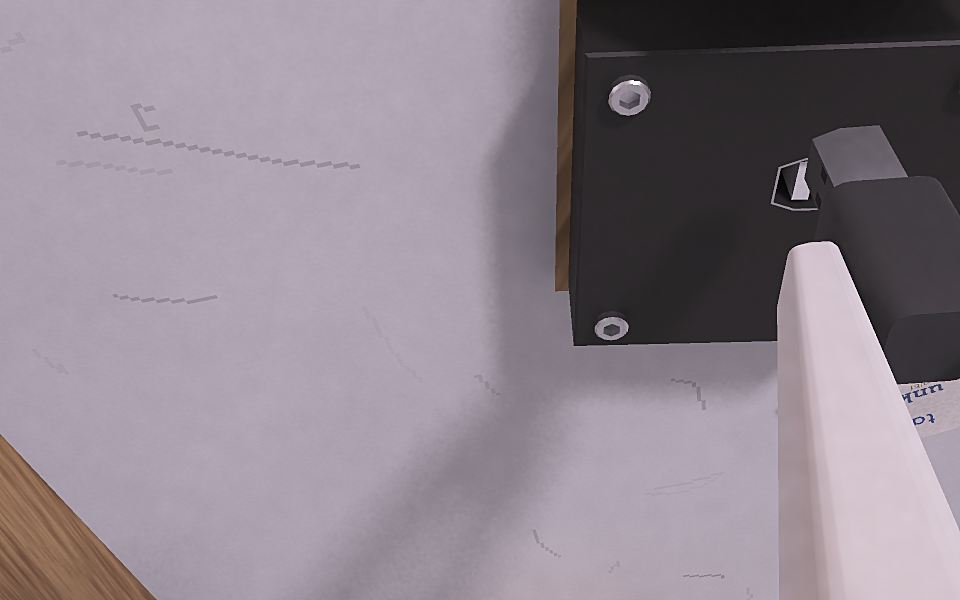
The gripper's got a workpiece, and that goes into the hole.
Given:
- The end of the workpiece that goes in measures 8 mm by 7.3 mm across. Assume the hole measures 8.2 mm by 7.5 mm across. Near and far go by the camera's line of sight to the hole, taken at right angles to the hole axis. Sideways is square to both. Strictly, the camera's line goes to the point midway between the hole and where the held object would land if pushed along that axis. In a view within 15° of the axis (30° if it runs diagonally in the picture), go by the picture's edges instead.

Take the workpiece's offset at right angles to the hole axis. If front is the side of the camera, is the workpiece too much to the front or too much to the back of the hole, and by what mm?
Too much to the front, 12.2 mm.
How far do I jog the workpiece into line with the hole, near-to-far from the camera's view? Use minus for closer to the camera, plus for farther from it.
+12.2 mm
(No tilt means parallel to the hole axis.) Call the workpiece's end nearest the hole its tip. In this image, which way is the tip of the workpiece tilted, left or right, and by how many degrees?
Left, 2 degrees
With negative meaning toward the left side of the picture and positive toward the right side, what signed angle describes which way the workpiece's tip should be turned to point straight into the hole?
+2°
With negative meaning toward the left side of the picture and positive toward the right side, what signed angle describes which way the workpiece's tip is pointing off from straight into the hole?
-2°
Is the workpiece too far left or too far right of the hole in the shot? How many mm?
Right, 4.9 mm
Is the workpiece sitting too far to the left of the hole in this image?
No
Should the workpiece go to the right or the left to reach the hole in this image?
The left
